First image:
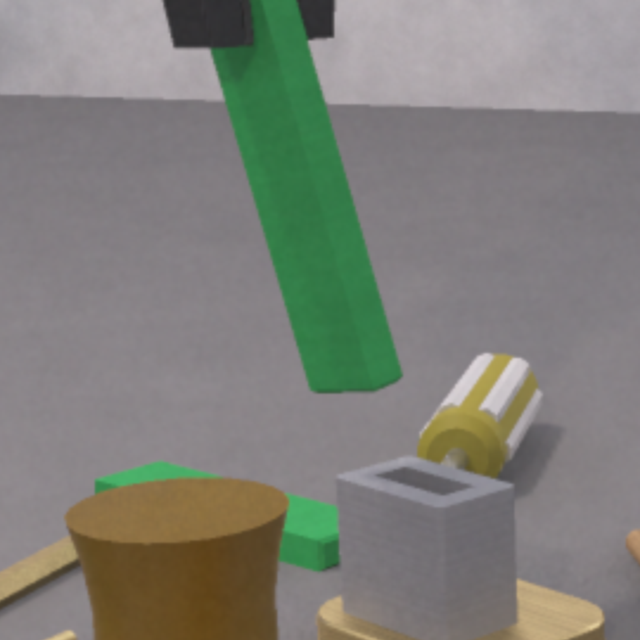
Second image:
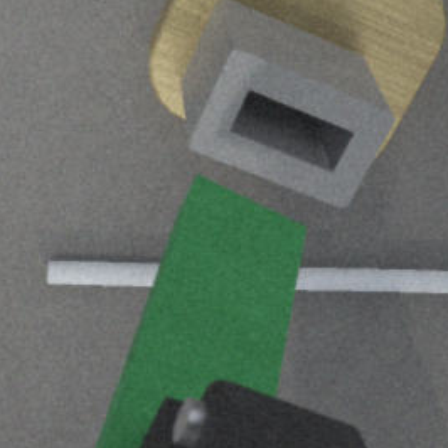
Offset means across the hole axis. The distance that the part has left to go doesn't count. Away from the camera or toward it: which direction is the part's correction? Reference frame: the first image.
Away from the camera.
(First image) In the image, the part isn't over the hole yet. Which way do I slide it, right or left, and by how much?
Right, 12.2 mm
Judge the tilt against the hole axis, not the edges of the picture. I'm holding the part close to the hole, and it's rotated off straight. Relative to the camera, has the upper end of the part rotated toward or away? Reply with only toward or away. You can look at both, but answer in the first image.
away
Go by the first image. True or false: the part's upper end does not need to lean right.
false
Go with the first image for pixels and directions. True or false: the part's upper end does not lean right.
true
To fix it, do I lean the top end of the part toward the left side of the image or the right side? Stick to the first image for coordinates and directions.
Right side
